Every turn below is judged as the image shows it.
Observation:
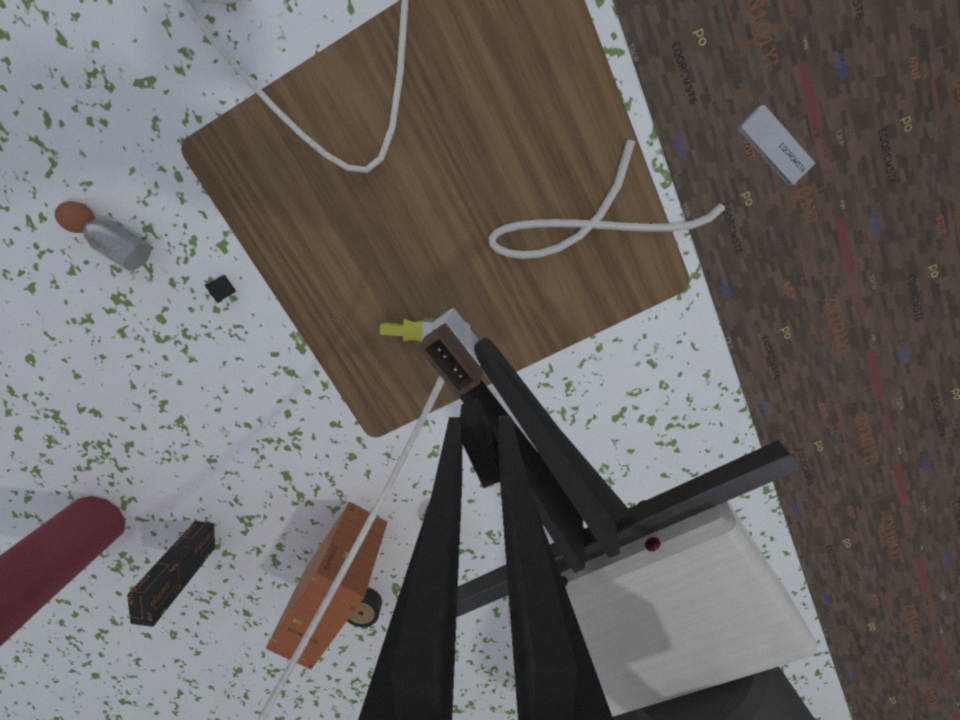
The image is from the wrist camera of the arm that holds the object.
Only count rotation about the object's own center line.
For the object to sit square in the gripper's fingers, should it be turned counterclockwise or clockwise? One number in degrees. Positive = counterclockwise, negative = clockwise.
-21
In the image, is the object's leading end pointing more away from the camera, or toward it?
away
